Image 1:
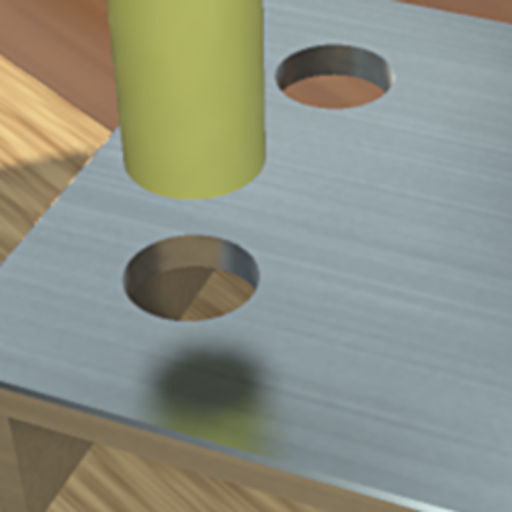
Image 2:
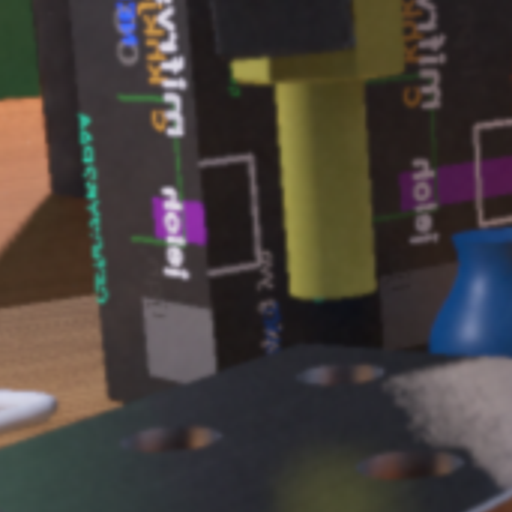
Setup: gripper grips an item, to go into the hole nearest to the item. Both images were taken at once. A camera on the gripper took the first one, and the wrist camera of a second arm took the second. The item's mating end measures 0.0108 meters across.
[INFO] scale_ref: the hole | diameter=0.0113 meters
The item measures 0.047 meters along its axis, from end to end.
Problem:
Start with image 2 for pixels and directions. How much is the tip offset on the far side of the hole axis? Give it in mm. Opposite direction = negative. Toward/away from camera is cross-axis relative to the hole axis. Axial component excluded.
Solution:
-0.9

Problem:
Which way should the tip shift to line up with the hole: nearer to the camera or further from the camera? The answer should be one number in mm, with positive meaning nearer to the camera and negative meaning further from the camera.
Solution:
-0.9
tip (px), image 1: [194, 157]
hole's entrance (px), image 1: [191, 276]
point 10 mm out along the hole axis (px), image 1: [184, 171]
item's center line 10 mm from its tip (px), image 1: [187, 33]
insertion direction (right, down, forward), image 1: [0.01, 0.63, 0.78]
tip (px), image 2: [333, 290]
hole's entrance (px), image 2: [340, 374]
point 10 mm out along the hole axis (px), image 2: [335, 298]
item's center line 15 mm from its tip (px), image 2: [325, 173]
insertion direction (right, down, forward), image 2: [0.05, 0.97, 0.24]
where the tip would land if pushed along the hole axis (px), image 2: [338, 375]
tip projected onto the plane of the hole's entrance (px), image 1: [202, 276]

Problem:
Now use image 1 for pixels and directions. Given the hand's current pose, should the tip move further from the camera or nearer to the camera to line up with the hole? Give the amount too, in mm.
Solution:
0.1 mm further
